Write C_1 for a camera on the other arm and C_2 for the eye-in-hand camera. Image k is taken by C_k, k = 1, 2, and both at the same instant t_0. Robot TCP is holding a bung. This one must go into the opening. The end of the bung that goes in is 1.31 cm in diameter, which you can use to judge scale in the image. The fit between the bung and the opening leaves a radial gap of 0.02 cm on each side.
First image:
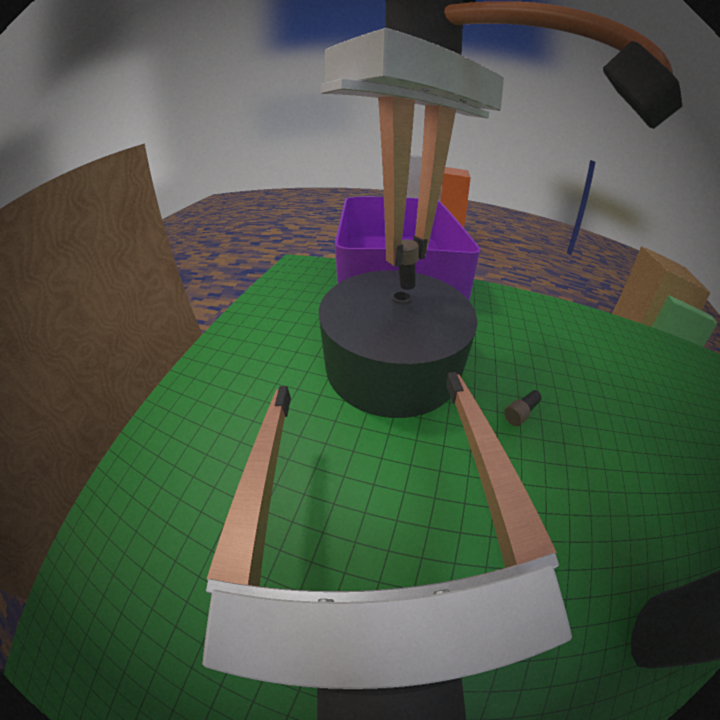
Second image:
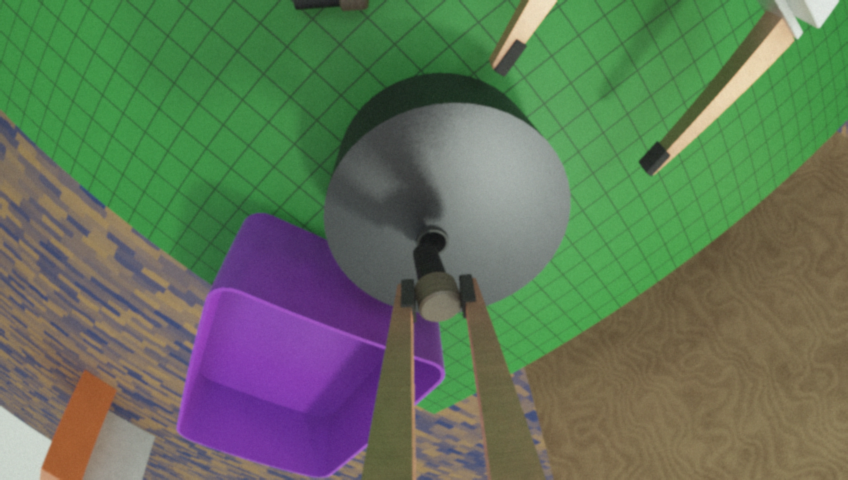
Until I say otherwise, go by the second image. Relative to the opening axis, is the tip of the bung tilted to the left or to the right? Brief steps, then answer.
Tip at (425, 252)
30 mm back along its center line: (438, 297)
If it were straight, that would be at (429, 296)
The difference has a component of 8.3 px to the right
At about 2.4 px/mm, that's 8.3 / 2.4 = 3.5 mm
Its back end leans asin(3.5 / 30) = 7° that way, so its tip points to the left
=> left
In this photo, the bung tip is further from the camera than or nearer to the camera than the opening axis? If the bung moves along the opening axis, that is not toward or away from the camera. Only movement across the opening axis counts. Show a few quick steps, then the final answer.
The second image: tip at (425, 252), opening at (432, 243)
The first image: tip at (407, 285), opening at (401, 296)
Let g be the gap along the axis, d the offset away from the second image's camera, and s the offset to the right in the second image
s ≈ -4.2 mm
In the second image it looks 4.0 mm out along the axis: 0.6 g + 0.8 d + 0.01 s = 4.0
In the first image it looks 8.6 mm out along the axis: 0.85 g + 0.37 d - 0.38 s = 8.6
Solving: g = 9.0 mm, d = -1.7 mm
=> nearer
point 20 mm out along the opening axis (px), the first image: (403, 274)
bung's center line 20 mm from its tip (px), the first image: (406, 263)
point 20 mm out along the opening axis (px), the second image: (436, 269)
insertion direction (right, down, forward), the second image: [-0.06, -0.59, 0.81]
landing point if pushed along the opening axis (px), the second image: (423, 241)
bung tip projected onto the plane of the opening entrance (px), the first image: (406, 295)
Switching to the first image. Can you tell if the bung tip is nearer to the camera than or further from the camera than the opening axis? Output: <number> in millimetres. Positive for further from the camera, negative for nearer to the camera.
2.0
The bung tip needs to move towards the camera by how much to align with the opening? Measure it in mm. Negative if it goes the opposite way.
2.0
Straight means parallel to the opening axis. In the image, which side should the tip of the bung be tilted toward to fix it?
Left
